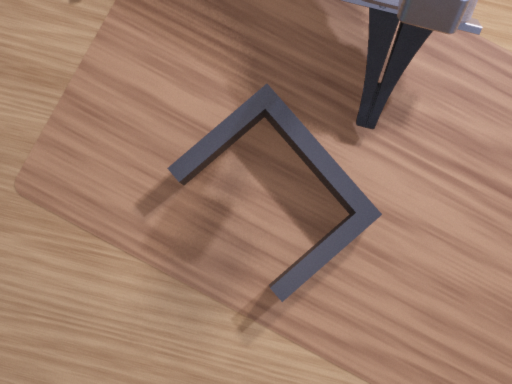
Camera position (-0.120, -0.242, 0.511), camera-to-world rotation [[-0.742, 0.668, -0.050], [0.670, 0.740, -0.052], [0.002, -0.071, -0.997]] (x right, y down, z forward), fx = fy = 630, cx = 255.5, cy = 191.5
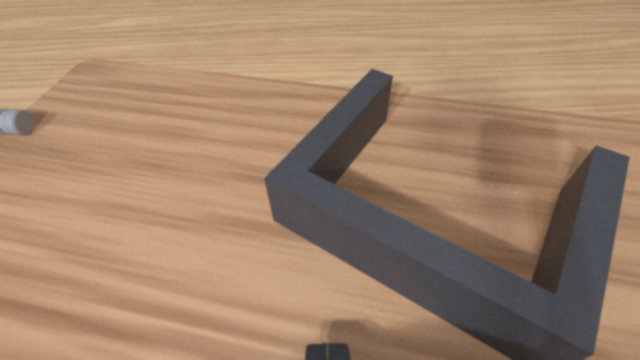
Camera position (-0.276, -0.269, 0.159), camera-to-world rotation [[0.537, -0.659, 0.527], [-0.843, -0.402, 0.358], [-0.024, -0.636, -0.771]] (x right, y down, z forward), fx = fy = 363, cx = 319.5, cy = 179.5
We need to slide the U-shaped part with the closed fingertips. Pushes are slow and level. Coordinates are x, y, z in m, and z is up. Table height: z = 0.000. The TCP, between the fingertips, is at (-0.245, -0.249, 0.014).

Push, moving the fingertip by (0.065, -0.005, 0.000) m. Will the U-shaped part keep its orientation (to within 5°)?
Yes.

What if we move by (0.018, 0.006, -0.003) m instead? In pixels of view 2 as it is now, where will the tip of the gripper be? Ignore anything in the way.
(337, 301)

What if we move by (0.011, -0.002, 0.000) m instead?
(346, 325)

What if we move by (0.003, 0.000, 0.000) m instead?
(331, 341)
